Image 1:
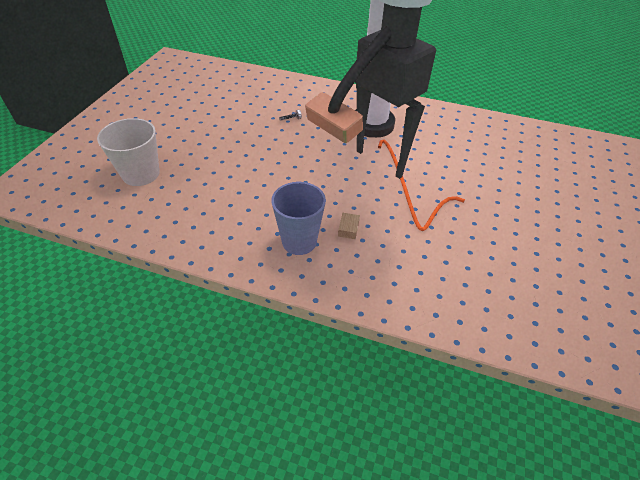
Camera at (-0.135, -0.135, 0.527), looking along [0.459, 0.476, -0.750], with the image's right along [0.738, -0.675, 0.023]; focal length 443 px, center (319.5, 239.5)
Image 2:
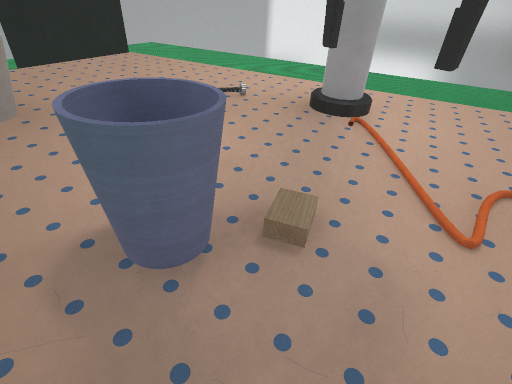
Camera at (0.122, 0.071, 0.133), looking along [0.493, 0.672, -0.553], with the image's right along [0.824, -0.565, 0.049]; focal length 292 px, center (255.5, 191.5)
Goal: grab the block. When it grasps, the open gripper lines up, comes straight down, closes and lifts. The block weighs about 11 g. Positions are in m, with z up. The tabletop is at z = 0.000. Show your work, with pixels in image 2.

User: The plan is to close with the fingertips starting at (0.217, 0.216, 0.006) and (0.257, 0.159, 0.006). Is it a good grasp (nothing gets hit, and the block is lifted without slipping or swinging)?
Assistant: Open fingertips: (243, 205) and (338, 230)
Their height above the table: 0.006 m
Way in: clear.
The fingers overlap it by 0.009 m from their tips.
Width at the pads: 0.028 m
Once gripped, the pads press on it head-on.
Weight: about 11 g
Center of mass: (291, 215), 0.001 m horizontally from the middle of where it's gripped
The pads can hold that.
Answer: Yes.
